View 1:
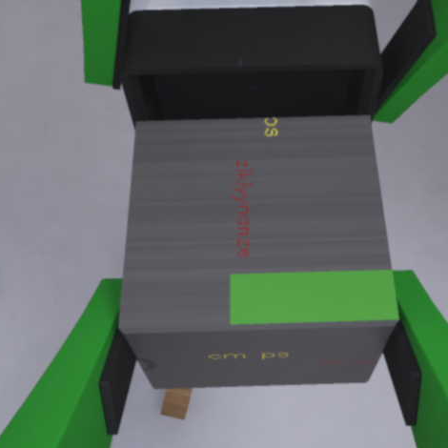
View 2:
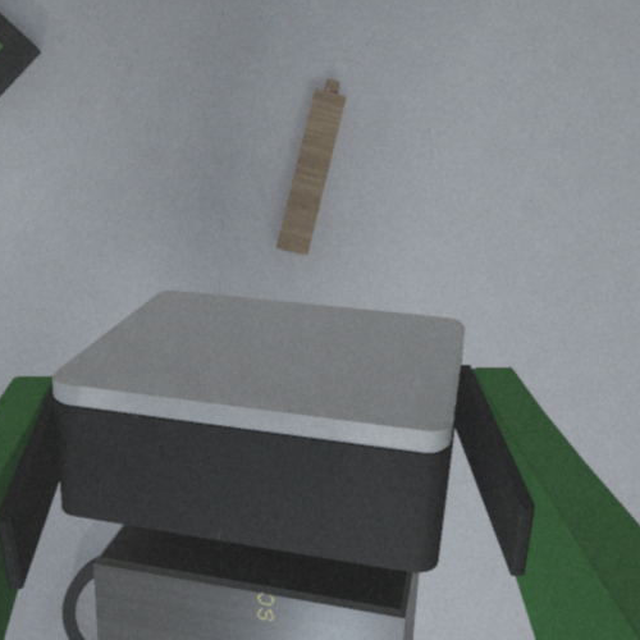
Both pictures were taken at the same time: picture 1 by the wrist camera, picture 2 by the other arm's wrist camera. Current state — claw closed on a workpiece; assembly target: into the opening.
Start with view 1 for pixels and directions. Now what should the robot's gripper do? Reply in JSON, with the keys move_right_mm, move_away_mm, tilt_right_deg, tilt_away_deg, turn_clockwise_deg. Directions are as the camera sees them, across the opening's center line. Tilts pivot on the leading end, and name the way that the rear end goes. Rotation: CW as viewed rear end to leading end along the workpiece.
{"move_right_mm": 0.0, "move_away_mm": 0.0, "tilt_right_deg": 0, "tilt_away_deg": 0, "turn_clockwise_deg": 0}

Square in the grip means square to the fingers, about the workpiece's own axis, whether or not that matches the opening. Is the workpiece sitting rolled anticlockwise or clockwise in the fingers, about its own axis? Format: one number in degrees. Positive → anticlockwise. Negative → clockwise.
0

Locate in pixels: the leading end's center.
(254, 166)

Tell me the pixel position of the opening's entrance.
(253, 132)

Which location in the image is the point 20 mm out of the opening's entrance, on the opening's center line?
(255, 196)

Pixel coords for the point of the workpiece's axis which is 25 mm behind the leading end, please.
(257, 253)

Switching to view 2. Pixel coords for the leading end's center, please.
(273, 520)

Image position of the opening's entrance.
(274, 468)

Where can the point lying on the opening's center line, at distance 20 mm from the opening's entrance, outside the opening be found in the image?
(272, 561)

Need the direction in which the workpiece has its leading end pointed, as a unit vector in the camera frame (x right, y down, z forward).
[0.03, -0.94, -0.33]

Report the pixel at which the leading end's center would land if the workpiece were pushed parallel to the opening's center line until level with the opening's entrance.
(274, 468)

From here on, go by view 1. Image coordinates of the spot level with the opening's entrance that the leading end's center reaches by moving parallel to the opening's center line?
(253, 132)
